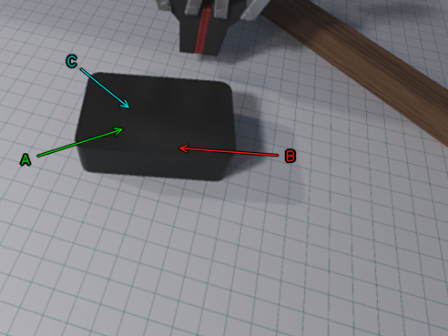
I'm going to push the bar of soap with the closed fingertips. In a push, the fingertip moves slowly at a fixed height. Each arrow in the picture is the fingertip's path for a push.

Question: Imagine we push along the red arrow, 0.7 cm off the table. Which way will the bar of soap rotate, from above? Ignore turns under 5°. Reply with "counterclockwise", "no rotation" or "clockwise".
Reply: clockwise

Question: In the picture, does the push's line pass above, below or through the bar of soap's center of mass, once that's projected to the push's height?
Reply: Below it

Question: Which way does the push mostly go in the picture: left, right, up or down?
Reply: left

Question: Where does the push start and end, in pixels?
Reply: From [277, 155] to [180, 148]
